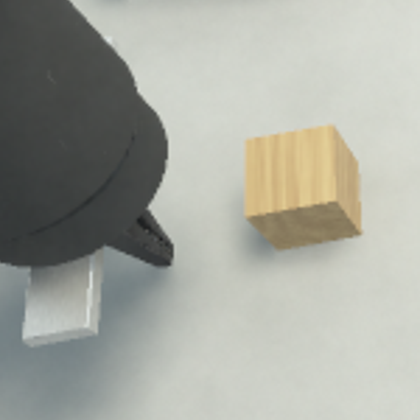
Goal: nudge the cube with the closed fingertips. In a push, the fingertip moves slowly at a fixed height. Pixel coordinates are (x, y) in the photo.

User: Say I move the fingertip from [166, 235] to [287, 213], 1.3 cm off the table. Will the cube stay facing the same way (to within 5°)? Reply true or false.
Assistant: false

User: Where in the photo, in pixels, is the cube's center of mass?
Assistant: [305, 188]
